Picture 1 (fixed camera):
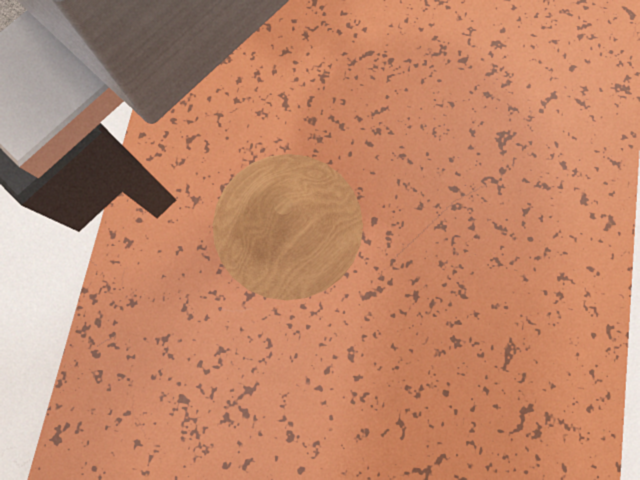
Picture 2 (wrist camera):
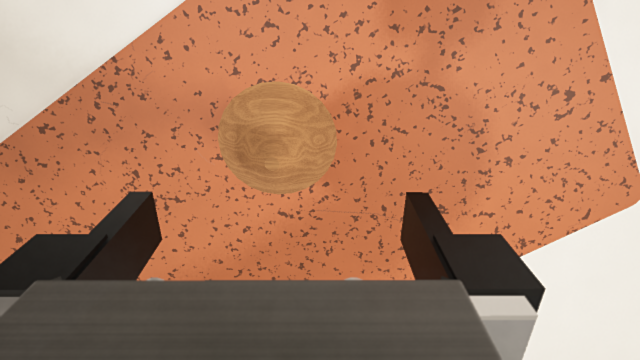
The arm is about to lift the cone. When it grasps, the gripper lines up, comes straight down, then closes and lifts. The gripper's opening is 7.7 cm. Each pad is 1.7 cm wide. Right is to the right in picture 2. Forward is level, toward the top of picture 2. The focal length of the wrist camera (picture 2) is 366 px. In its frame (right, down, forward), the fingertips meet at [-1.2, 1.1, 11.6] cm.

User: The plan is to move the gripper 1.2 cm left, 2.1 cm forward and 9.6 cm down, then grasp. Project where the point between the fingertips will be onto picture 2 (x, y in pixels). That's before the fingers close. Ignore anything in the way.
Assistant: [271, 86]

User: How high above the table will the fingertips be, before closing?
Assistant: 0.6 cm

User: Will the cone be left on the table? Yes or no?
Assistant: Yes
